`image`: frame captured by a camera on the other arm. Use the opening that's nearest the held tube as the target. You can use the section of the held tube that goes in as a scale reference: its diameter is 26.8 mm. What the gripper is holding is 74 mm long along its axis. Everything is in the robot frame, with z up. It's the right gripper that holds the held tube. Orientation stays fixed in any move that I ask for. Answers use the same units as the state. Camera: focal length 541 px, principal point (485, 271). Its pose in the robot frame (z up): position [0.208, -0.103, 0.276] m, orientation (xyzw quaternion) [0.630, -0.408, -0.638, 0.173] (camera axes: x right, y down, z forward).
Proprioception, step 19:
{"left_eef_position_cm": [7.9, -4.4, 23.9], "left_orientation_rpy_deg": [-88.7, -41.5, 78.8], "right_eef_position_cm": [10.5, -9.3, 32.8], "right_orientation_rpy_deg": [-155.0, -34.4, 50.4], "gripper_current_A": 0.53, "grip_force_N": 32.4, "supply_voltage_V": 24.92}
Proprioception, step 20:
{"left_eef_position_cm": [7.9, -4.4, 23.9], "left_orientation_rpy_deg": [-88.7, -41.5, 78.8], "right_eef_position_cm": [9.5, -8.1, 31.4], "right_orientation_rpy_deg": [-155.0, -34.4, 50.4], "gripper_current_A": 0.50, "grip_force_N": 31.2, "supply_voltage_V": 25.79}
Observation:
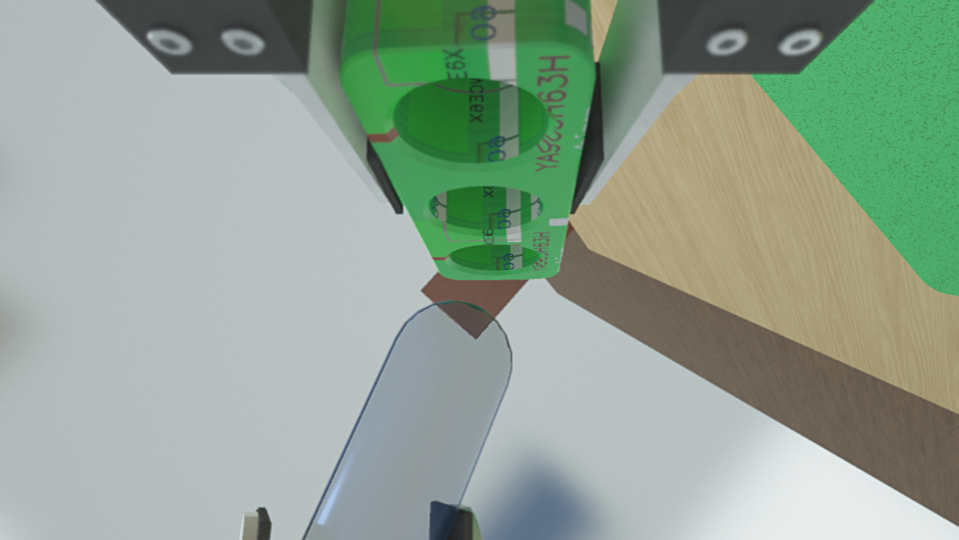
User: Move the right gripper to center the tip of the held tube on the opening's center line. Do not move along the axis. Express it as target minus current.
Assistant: [-0.7, -0.1, -0.1]

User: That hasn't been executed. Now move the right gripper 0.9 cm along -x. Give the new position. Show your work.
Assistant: Now at [9.5, -8.1, 31.4]
Move by [-0.9, 0.0, 0.0]
x: 9.5 - 0.9 = 8.6
y: -8.1 + 0.0 = -8.1
z: 31.4 + 0.0 = 31.4
=> [8.6, -8.1, 31.4]
